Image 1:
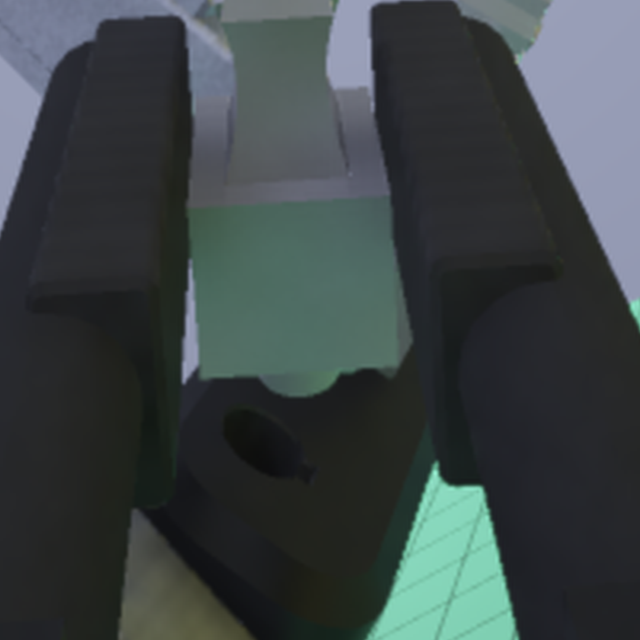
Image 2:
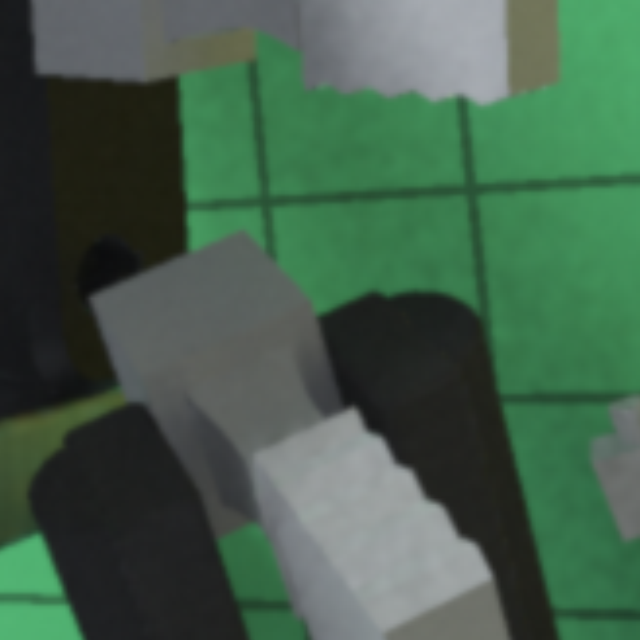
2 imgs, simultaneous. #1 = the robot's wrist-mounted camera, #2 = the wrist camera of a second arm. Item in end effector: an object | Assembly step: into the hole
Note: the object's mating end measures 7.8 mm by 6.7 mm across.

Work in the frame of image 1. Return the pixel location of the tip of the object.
[299, 369]

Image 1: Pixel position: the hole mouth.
[263, 440]

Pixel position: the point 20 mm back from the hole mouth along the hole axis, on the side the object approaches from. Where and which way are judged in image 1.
[373, 231]

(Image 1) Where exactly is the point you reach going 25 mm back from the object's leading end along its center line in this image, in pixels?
[281, 74]

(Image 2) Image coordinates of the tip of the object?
[170, 311]

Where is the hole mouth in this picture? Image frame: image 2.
[106, 275]

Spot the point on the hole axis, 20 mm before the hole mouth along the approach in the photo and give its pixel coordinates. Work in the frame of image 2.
[273, 311]

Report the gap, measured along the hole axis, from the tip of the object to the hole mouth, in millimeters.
8.0 mm

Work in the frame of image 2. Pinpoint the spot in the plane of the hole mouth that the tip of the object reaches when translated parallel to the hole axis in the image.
[107, 297]

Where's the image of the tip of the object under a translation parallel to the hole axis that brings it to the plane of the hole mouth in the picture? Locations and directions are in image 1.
[255, 452]

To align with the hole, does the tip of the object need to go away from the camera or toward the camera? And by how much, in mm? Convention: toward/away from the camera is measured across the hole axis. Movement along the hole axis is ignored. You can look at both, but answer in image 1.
Away, 2.1 mm

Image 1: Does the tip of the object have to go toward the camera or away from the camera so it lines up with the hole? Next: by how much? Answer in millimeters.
Away, 2.1 mm

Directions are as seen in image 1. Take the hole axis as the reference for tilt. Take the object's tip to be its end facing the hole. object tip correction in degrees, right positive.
-27

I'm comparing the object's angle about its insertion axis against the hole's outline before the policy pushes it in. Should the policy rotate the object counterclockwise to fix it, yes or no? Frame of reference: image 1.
No.

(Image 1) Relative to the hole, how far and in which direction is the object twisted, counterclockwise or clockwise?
It's twisted 21° counterclockwise.

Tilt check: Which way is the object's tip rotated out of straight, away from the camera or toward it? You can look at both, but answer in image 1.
The tip is rotated 13° away from the camera.

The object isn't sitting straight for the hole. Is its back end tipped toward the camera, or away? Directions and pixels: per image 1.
Toward

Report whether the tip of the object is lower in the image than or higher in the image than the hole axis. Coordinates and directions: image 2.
Lower

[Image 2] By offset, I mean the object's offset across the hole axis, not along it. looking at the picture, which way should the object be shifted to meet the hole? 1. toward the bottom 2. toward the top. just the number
2
